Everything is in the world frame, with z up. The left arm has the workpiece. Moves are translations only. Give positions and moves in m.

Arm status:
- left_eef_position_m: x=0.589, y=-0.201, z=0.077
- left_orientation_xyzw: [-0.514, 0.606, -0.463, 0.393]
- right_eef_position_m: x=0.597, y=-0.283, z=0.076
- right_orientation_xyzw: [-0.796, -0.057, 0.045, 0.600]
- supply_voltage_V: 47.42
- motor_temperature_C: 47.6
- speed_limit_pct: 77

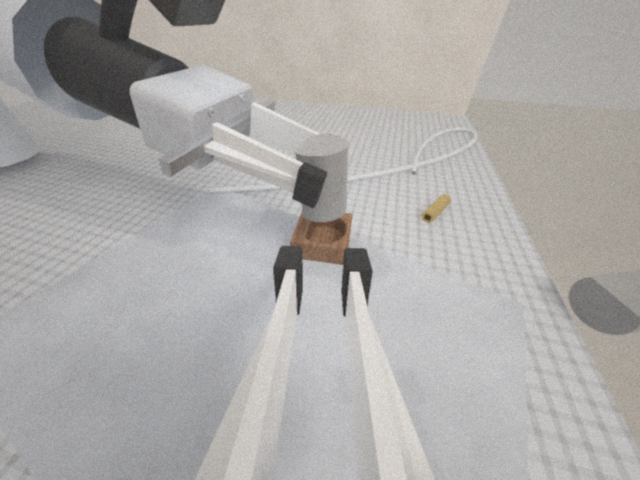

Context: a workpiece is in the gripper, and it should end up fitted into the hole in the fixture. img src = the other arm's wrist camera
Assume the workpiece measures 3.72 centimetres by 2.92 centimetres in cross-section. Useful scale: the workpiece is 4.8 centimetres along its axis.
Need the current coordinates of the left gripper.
x=0.589, y=-0.201, z=0.077
